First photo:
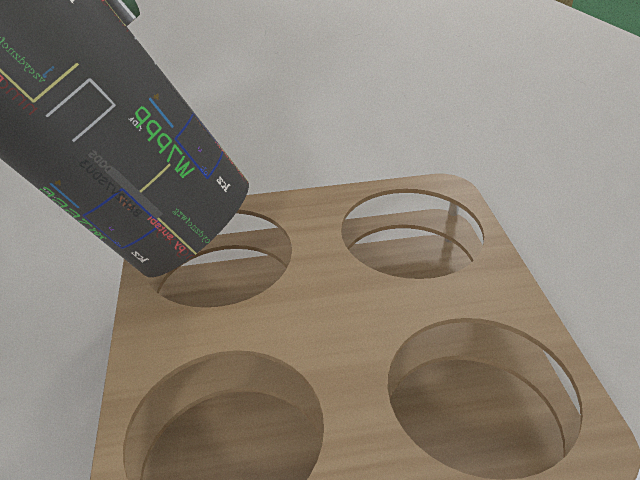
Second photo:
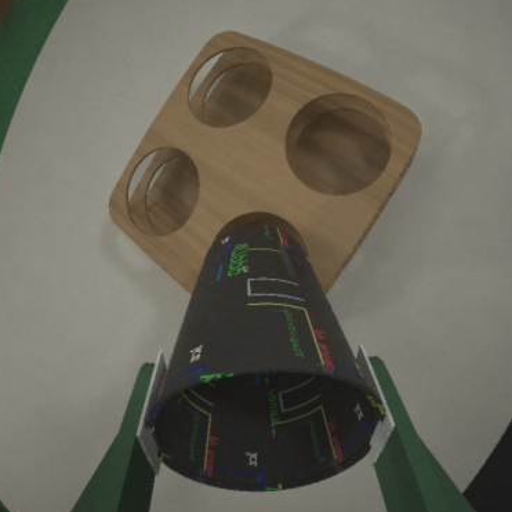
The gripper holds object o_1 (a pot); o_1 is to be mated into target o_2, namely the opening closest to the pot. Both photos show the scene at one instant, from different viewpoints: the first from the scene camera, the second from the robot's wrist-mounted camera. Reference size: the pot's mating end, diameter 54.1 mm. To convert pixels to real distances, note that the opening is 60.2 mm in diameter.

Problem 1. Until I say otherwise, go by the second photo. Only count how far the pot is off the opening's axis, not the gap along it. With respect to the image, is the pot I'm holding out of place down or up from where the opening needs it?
down
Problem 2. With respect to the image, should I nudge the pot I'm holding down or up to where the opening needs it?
up
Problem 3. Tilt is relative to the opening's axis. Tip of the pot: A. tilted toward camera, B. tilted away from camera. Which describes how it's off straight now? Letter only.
B
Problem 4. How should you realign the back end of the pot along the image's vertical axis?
Tilt it up
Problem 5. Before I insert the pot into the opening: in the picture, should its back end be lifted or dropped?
Lifted
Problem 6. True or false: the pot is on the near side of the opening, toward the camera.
True
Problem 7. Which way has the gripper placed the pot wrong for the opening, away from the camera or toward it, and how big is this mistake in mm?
Toward the camera, 5.1 mm.
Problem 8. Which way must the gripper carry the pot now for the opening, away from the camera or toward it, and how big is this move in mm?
Away from the camera, 5.1 mm.
